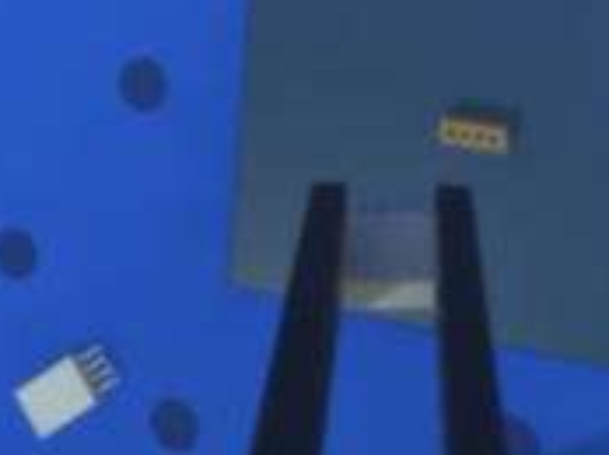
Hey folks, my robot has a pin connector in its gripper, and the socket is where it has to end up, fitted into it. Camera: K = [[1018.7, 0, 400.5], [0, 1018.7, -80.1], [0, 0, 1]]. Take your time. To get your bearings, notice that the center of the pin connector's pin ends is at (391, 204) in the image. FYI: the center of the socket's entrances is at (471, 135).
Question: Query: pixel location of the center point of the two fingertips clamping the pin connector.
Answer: (390, 223)
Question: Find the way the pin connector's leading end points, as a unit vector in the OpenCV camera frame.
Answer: [0.01, -0.16, 0.99]
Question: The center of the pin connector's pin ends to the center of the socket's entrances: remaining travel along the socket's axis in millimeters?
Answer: 43 mm
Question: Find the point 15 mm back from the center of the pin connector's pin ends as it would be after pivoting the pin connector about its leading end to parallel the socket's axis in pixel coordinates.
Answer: (354, 238)
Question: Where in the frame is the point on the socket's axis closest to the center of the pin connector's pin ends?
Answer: (399, 205)
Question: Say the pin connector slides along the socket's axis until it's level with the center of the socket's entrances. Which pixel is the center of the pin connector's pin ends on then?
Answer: (465, 134)
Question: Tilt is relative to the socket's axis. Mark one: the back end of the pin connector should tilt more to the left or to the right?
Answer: left
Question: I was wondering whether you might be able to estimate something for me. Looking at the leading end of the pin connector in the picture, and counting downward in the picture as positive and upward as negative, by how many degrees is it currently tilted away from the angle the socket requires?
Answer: -8°
